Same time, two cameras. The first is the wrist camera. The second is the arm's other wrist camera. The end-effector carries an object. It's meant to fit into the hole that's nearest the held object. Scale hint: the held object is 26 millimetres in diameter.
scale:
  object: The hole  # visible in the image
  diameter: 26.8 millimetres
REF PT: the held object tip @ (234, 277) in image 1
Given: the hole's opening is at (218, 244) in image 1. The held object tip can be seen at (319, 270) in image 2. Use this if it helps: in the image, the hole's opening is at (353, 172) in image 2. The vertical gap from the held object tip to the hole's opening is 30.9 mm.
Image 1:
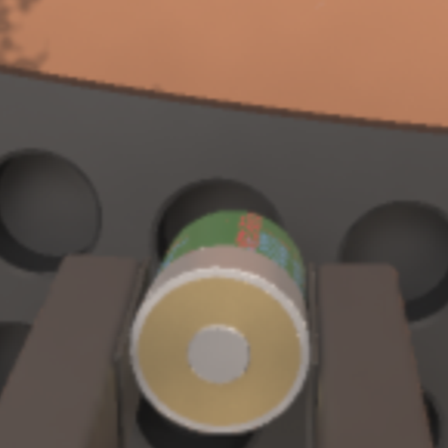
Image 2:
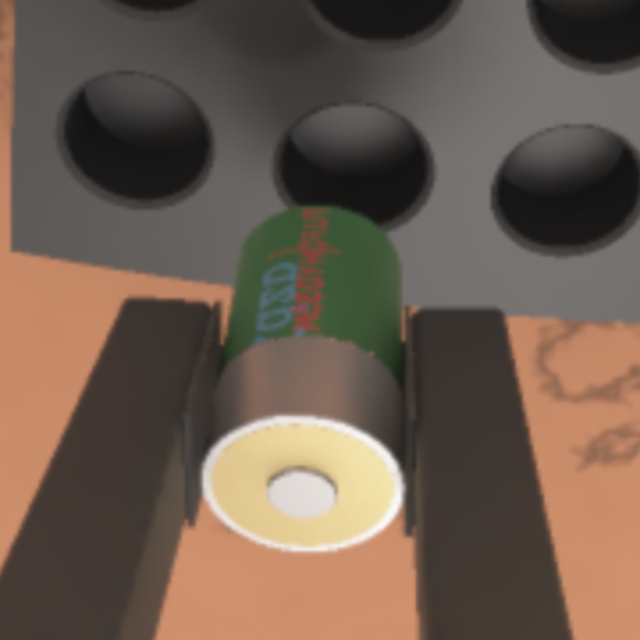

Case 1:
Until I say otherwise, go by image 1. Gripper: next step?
Move the object 4.7 mm to the left. Then slide it straight in.
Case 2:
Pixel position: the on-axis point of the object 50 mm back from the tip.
(219, 353)
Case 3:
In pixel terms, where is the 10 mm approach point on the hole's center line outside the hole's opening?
(215, 254)
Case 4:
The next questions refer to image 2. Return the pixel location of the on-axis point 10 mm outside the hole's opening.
(352, 201)
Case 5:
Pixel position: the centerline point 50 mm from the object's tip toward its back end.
(302, 488)
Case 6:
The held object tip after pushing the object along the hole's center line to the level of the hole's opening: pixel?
(327, 171)
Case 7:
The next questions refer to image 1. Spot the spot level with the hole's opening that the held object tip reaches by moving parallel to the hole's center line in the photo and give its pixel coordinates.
(240, 245)
